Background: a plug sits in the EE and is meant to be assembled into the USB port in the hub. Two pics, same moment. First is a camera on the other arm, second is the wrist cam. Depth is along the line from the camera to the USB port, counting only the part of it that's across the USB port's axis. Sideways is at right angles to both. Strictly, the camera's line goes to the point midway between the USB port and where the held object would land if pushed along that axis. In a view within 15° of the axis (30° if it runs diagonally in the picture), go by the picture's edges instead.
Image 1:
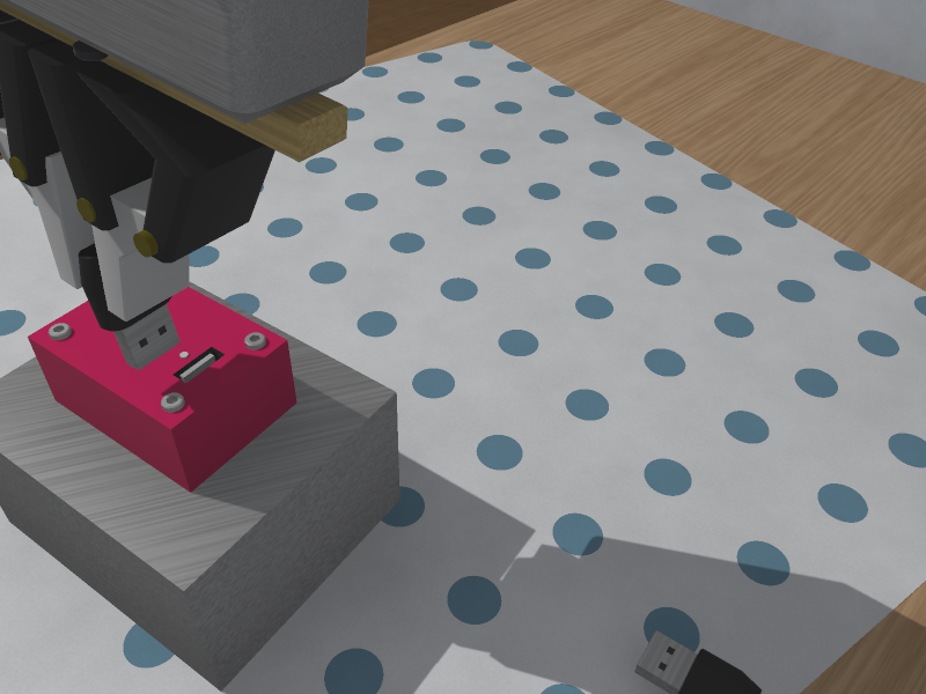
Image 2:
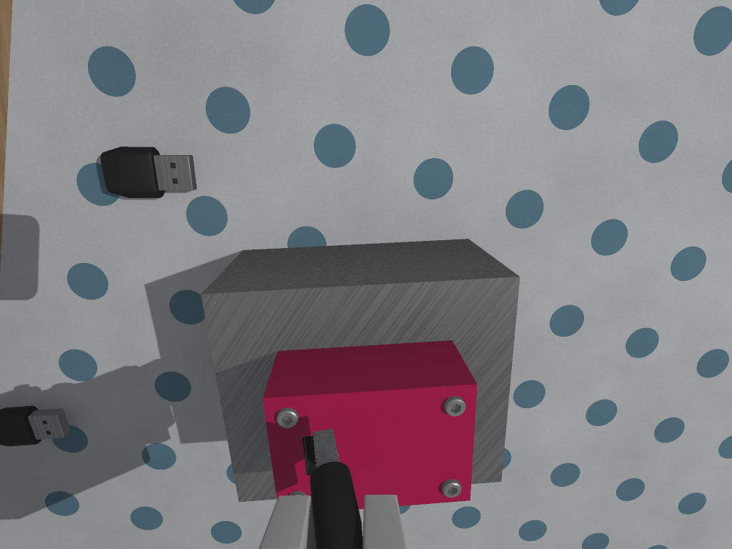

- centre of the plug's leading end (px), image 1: (154, 353)
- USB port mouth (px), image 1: (199, 364)
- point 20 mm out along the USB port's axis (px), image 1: (182, 299)
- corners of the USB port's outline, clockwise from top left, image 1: (172, 374), (211, 346), (225, 354), (186, 383)
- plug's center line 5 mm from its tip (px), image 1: (147, 336)
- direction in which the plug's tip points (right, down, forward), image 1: [0.09, 0.79, 0.60]
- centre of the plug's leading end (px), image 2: (324, 450)
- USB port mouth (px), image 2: (313, 455)
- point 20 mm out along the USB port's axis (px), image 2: (307, 529)
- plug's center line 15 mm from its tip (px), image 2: (333, 507)
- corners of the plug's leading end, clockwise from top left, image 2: (312, 431), (332, 427), (336, 469), (317, 473)
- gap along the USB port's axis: 8 mm
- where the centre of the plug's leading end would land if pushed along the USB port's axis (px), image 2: (326, 428)
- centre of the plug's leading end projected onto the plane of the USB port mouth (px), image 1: (161, 377)
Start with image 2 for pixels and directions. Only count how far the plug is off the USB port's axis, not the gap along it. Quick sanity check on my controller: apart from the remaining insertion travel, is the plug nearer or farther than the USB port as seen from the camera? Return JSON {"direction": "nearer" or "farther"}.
{"direction": "nearer"}
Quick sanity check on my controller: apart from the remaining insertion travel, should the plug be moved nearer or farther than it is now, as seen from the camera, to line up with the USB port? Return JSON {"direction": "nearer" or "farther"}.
{"direction": "farther"}
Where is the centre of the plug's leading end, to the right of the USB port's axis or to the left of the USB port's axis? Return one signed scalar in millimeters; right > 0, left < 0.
3
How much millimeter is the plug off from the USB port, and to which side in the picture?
3 mm to the right
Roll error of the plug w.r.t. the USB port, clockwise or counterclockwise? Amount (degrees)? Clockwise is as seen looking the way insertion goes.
0.0°
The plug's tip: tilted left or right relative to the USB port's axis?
left
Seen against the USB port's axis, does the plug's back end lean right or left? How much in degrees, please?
8.9° right
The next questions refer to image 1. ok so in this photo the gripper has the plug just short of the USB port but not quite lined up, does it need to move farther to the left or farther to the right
farther to the right
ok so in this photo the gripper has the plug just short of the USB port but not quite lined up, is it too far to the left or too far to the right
too far to the left
